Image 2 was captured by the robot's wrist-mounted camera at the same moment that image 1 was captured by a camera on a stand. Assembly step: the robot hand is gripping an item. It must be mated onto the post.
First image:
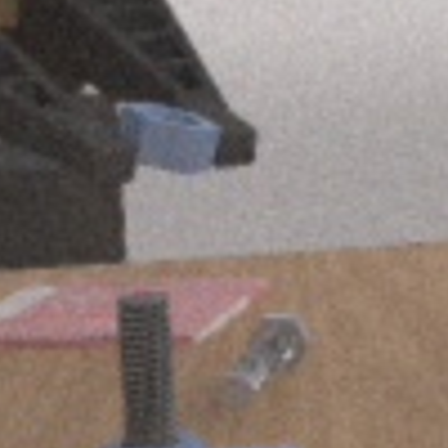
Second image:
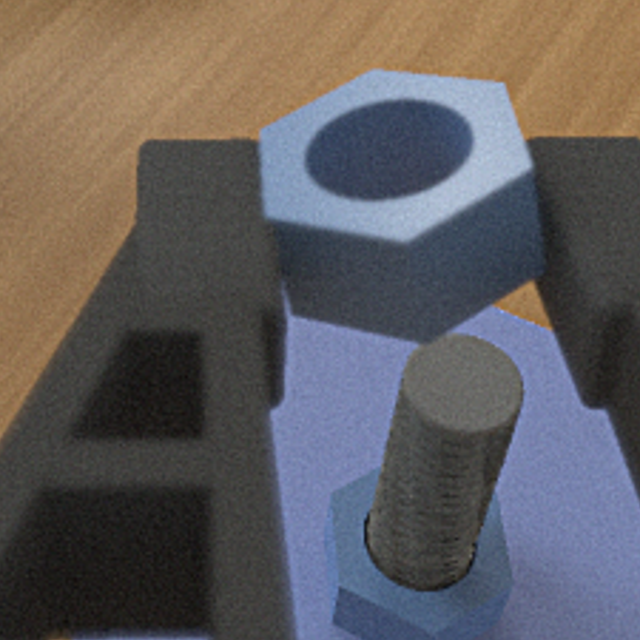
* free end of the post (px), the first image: [142, 296]
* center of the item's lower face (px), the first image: [160, 160]
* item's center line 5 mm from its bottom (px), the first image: [167, 134]
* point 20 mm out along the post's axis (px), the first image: [135, 185]
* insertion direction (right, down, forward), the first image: [0.05, 1.00, 0.04]
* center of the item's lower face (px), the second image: [408, 250]
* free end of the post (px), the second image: [464, 381]
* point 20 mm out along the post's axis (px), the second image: [508, 222]
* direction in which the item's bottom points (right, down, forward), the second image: [0.24, 0.81, 0.54]
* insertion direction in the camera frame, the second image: [0.00, 0.69, 0.73]
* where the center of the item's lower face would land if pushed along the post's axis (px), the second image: [370, 435]
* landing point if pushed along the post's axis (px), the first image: [167, 285]
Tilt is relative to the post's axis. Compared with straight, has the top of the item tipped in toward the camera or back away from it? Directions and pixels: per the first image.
It has tipped 4 degrees in toward the camera.
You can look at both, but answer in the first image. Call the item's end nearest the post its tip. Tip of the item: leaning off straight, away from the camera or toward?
Away
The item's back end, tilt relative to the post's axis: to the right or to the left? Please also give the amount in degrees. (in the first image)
18° right
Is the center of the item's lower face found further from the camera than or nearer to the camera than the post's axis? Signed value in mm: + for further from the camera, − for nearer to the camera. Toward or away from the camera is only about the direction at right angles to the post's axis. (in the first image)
8
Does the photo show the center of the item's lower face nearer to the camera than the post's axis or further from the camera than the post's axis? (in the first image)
further
